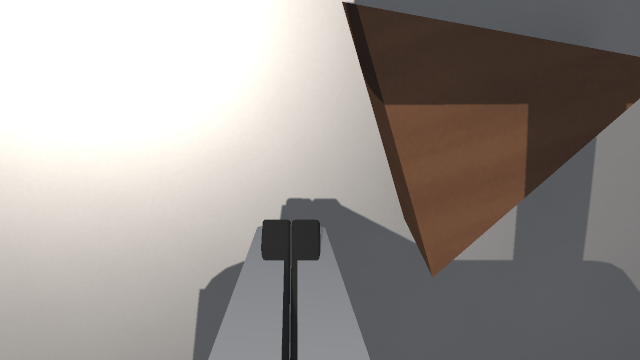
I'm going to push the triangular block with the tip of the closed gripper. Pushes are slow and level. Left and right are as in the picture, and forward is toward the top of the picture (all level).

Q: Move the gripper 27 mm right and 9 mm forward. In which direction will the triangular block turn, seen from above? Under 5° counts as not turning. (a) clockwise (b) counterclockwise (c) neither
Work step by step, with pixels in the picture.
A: The push goes from (291, 231) to (429, 189).
In the picture, it goes mostly right.
The center of mass is at (465, 107).
The push's line passes below the center of mass.
Pushing right, below the center of mass, turns it counterclockwise.
Answer: b

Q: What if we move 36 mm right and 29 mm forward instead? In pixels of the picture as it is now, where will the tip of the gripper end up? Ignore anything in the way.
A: (480, 87)
